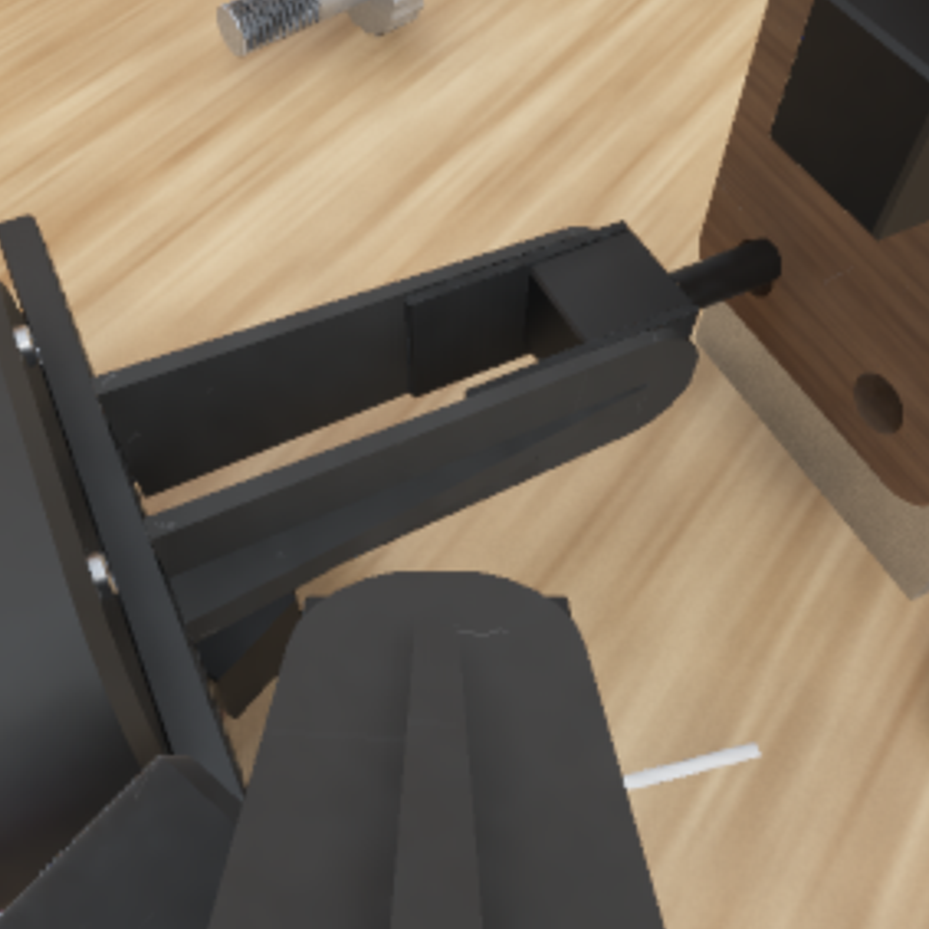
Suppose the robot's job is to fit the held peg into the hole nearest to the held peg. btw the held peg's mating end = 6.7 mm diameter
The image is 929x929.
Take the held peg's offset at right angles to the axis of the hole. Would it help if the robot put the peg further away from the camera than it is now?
Yes
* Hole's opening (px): x=753, y=268
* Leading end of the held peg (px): x=766, y=259
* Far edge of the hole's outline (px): x=737, y=275
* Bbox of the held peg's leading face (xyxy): [751, 237, 782, 281]
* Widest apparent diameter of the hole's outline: 60 px
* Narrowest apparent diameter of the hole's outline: 35 px
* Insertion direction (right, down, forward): [0.90, -0.36, 0.25]
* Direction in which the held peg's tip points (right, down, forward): [0.90, -0.36, 0.24]
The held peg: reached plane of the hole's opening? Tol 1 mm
Yes
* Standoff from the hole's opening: 0.2 mm
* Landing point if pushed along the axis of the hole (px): x=767, y=259
